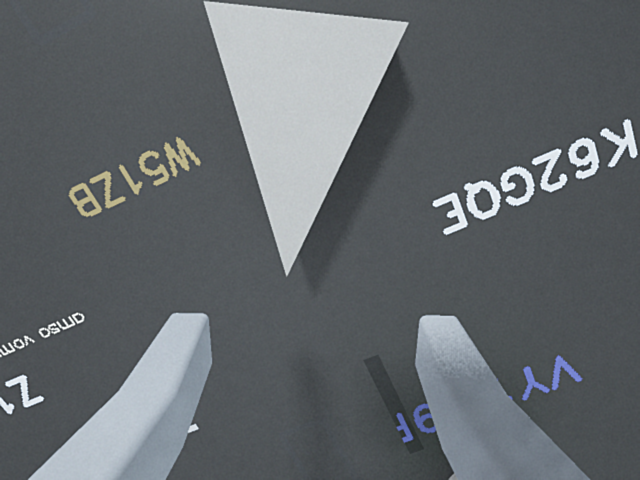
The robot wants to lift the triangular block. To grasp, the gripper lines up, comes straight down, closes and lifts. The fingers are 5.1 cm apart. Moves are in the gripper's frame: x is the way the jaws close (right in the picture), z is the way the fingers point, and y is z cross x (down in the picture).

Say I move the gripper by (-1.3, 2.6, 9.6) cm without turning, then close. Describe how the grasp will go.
The fingers miss it, and close on air.

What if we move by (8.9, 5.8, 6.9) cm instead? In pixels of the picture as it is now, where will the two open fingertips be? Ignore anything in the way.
(463, 368) and (582, 369)

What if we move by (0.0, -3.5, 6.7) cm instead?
(243, 148) and (388, 150)

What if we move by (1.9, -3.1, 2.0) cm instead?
(290, 199) and (483, 201)

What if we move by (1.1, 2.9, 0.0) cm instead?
(259, 434) and (449, 436)

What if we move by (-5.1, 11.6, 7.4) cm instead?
(151, 462) and (258, 463)

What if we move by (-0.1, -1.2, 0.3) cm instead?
(203, 291) and (413, 293)

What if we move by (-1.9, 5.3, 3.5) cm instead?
(187, 415) and (331, 416)

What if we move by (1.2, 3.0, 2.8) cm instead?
(270, 373) and (428, 375)
